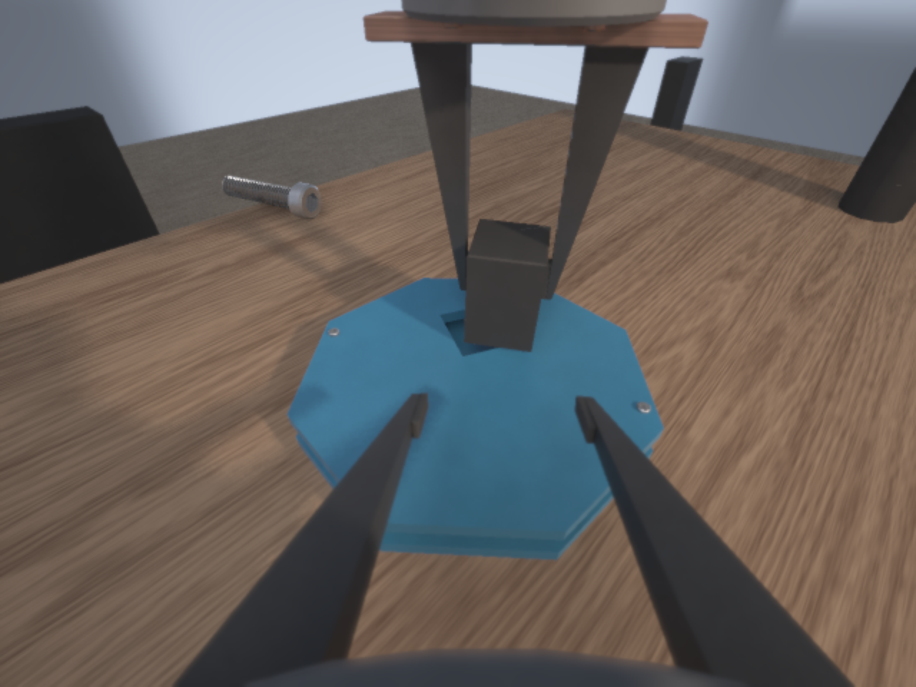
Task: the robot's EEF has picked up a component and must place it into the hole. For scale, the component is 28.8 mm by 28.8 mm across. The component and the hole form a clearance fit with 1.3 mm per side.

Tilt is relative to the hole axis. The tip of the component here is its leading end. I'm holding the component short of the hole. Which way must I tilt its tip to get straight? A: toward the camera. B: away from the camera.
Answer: A
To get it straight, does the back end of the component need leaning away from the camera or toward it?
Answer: Away from the camera
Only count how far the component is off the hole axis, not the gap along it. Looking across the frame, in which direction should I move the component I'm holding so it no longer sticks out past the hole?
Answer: To the left.
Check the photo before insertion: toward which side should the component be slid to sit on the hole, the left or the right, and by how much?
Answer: The left, 8.2 mm
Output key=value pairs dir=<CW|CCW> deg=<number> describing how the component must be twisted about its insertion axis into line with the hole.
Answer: dir=CCW deg=31
